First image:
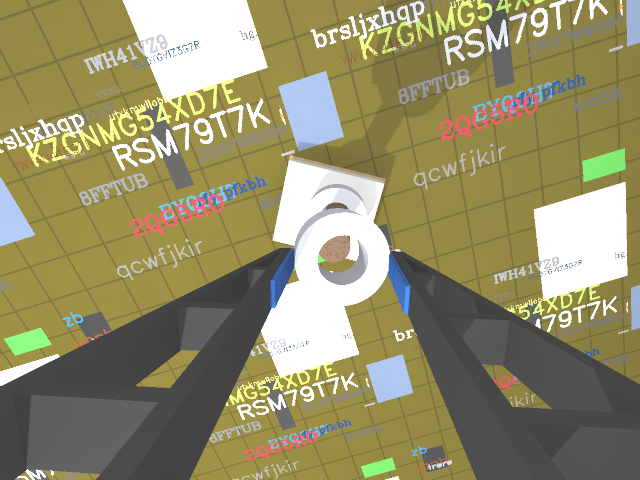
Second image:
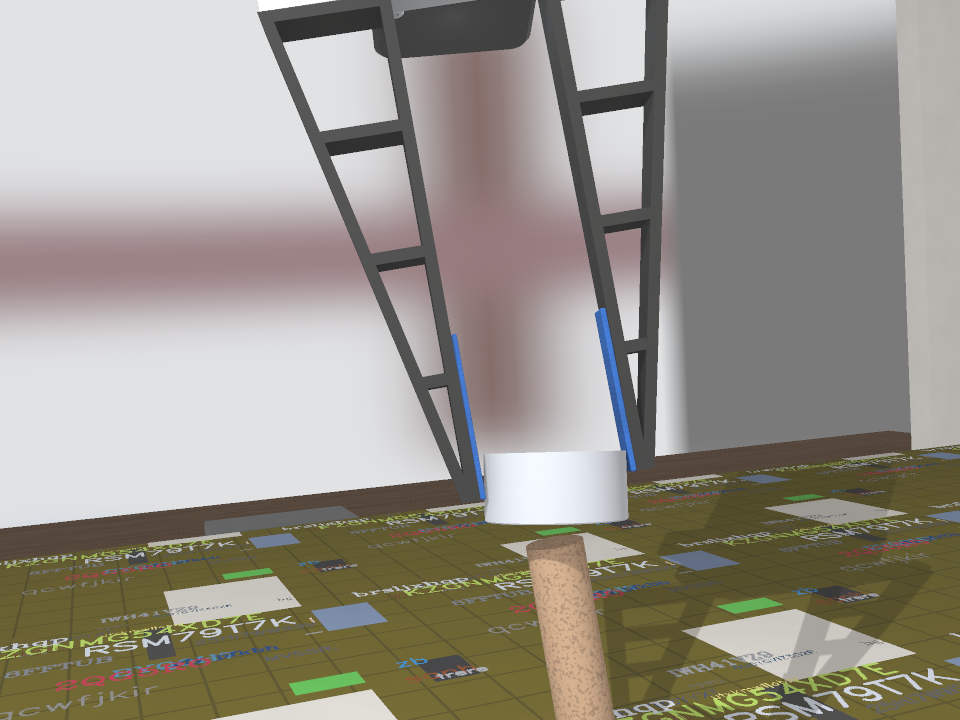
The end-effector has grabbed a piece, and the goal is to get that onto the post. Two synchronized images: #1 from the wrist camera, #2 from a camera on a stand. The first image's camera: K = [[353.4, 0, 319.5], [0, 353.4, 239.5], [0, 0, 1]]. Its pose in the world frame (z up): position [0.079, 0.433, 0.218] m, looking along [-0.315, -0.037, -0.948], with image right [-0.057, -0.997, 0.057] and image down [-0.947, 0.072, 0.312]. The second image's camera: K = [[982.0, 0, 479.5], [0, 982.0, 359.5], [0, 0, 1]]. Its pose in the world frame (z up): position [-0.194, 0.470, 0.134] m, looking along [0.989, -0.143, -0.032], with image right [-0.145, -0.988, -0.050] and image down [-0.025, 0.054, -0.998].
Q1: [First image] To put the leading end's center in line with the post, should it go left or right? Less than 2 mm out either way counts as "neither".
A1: neither
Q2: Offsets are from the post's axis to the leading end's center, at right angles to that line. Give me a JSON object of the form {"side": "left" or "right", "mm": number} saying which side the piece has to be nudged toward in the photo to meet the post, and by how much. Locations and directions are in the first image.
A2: {"side": "left", "mm": 1}
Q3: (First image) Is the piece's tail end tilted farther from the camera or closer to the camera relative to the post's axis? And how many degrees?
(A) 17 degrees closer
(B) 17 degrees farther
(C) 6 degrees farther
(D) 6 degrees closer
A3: D
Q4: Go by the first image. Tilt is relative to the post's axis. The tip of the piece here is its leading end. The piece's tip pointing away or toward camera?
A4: away
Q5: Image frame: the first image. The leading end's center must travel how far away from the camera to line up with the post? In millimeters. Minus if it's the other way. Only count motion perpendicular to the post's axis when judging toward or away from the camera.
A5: 0
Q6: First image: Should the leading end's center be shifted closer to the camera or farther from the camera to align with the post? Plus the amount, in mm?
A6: 0 mm
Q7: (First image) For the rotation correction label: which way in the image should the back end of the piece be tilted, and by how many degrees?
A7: Left, 9°
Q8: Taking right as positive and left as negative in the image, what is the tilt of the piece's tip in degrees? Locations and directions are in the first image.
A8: -9°
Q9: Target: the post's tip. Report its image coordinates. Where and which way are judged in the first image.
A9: (333, 246)
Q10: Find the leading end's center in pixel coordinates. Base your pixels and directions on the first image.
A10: (336, 250)
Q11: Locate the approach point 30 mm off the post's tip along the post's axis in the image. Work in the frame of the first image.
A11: (331, 274)
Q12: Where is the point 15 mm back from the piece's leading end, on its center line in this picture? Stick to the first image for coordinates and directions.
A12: (342, 259)
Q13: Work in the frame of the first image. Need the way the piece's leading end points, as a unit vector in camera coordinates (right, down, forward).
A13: [-0.09, -0.19, 0.98]
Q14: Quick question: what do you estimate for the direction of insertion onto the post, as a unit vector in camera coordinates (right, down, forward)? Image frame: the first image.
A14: [0.06, -0.28, 0.96]
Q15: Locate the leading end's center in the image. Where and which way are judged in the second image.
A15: (556, 520)
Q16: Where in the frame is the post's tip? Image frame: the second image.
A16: (554, 542)
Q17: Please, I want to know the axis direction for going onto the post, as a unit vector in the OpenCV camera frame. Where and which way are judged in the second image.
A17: [0.17, 0.98, 0.01]
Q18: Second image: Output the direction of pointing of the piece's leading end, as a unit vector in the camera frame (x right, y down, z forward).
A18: [0.02, 0.99, -0.10]
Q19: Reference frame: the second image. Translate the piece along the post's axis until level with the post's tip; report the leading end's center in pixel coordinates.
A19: (559, 541)
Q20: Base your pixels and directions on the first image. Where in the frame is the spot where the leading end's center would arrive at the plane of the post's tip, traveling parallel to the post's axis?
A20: (336, 246)
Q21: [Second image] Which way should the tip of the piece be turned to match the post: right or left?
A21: Right
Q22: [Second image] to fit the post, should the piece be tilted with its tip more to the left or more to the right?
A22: right
